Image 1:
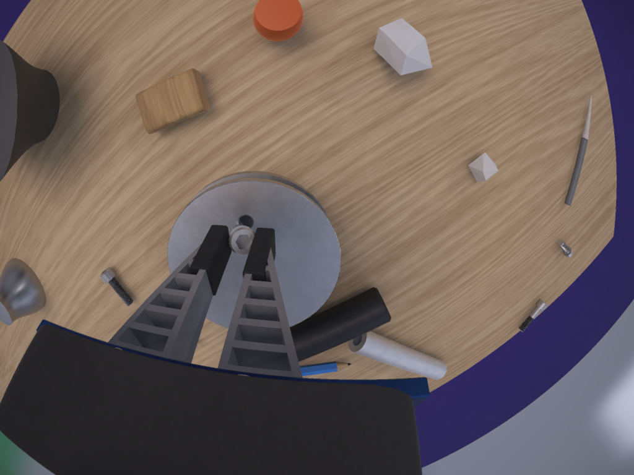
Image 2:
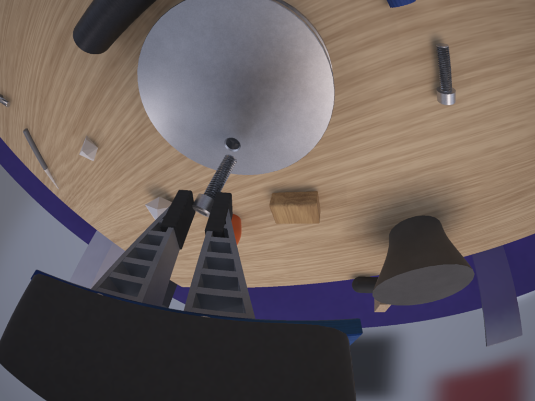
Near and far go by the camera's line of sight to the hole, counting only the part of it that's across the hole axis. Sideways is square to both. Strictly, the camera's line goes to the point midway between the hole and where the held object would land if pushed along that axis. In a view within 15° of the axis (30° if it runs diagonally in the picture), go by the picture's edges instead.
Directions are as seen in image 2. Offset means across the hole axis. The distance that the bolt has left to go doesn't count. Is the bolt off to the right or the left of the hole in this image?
The right
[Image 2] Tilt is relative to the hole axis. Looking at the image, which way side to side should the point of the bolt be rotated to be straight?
Left
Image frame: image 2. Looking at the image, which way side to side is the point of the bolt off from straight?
Right
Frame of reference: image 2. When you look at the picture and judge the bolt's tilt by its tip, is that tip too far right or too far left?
The tip is too far right.
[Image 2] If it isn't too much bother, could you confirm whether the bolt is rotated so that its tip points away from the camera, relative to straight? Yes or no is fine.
No
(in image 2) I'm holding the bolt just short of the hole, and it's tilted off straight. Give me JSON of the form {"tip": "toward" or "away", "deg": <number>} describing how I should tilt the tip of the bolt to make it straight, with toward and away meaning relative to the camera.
{"tip": "away", "deg": 20}
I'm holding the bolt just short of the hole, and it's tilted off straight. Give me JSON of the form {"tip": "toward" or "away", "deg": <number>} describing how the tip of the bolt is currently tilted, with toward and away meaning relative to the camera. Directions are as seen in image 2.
{"tip": "toward", "deg": 20}
